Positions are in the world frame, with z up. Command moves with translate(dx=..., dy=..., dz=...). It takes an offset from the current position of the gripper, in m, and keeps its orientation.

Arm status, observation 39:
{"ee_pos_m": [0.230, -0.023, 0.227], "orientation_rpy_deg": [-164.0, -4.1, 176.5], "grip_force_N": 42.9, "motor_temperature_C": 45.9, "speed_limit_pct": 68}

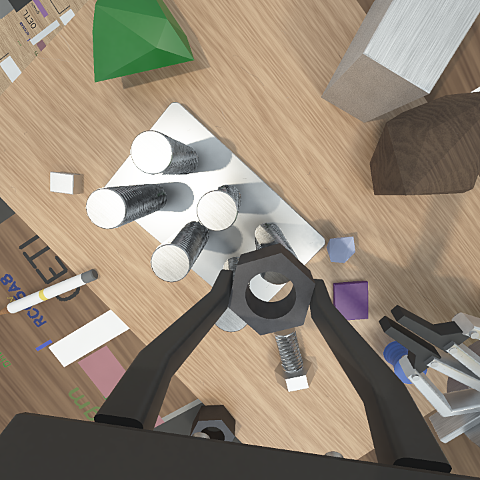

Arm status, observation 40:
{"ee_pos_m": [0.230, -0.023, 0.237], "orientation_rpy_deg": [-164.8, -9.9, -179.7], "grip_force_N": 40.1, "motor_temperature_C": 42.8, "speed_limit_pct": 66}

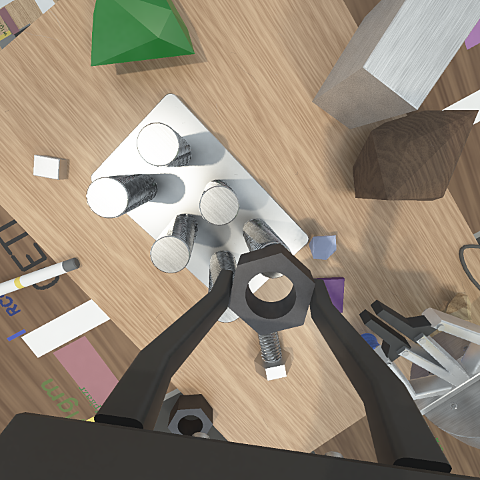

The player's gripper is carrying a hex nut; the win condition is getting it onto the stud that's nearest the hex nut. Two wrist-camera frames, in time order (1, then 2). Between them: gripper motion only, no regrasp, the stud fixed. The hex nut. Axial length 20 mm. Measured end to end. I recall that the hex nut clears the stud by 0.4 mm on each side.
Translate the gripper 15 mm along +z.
translate(dx=0.000, dy=0.000, dz=0.015)
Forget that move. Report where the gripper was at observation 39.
[0.230, -0.023, 0.227]
